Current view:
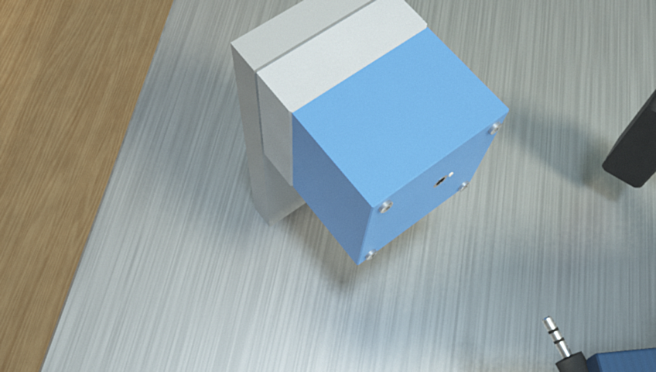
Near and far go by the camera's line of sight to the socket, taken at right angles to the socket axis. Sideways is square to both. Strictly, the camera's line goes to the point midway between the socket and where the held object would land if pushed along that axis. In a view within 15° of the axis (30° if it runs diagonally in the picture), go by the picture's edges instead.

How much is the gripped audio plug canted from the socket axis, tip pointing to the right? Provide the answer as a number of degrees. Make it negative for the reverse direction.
13
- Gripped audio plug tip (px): [545, 317]
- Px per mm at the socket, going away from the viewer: 0.6
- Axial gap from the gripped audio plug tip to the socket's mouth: 57.5 mm
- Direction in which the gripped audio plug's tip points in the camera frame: [-0.42, -0.86, 0.28]
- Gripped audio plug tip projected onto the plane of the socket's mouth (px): [430, 188]
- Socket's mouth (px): [440, 181]
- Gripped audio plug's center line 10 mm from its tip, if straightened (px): [568, 341]

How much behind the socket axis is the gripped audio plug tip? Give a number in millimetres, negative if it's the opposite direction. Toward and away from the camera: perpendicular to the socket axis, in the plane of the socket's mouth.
-2.9

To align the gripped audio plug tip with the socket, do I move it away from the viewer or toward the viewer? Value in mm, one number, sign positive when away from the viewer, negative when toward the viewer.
2.9
